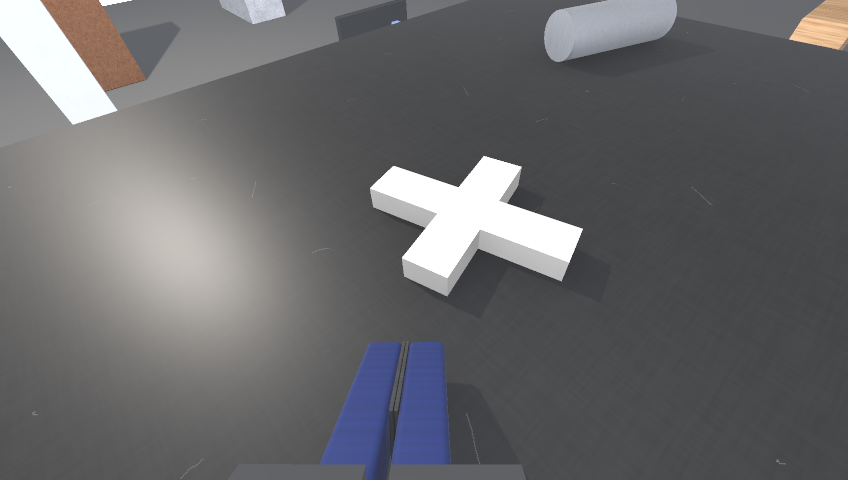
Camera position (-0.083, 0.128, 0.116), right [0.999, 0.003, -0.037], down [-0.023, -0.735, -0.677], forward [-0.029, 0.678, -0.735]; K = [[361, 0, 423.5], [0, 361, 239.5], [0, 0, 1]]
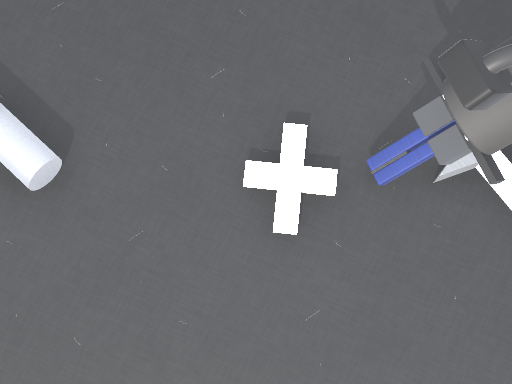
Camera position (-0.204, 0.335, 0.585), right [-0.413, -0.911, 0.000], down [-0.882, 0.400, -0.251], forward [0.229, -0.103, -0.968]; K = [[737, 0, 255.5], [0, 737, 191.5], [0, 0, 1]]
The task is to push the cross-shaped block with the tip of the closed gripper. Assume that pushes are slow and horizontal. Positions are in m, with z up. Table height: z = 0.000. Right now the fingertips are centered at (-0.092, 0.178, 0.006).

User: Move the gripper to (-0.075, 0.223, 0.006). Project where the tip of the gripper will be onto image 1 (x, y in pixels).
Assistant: (454, 249)

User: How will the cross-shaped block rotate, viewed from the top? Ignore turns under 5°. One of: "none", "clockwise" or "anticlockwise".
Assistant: none
